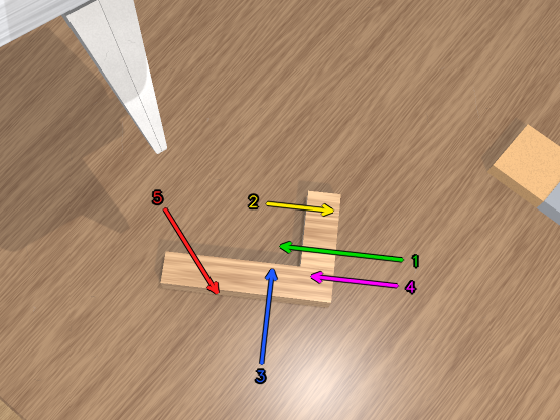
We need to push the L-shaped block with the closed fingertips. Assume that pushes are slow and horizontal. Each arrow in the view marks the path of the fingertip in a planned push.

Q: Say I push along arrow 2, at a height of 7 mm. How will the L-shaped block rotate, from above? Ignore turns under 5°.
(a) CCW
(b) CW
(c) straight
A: b

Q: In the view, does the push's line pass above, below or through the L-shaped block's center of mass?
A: Above it

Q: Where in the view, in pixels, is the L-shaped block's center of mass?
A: (271, 264)

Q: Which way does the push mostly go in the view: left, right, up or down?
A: right

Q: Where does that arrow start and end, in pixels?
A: From (267, 203) to (331, 210)
